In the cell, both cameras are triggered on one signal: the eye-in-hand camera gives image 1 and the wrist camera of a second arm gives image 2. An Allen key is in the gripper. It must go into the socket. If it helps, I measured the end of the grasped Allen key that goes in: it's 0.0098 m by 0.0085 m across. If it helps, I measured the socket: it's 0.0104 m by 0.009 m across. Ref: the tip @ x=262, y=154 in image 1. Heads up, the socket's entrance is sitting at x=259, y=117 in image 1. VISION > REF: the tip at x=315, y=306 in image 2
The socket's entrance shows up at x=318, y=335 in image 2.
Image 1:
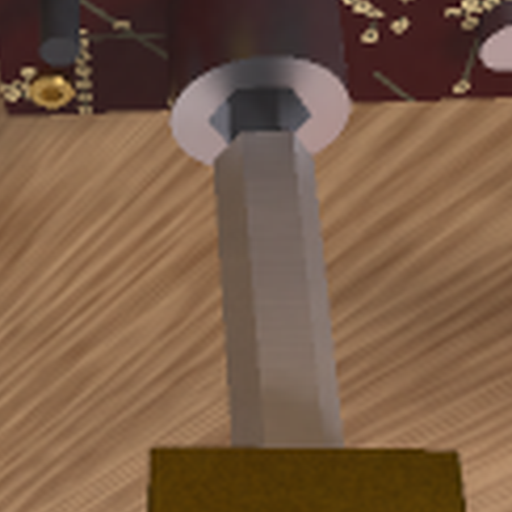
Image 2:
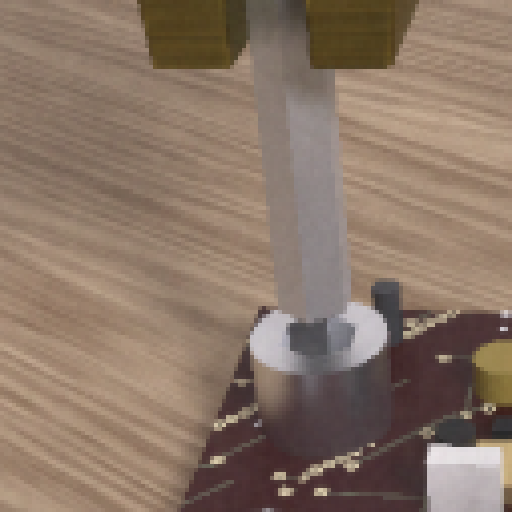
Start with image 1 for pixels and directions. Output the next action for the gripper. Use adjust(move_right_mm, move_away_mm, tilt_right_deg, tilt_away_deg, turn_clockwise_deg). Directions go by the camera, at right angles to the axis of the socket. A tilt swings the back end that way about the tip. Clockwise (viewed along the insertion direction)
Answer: adjust(0.0, 0.0, 0, 0, 0)
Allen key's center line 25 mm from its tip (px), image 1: x=282, y=386
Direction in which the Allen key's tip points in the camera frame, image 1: [-0.02, -0.92, 0.40]
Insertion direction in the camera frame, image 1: [-0.02, -0.92, 0.39]
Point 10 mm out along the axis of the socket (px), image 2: x=311, y=267
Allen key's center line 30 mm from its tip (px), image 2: x=295, y=86
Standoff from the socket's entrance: 4 mm
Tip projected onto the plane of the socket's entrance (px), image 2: x=318, y=335
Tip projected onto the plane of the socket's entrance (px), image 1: x=259, y=117
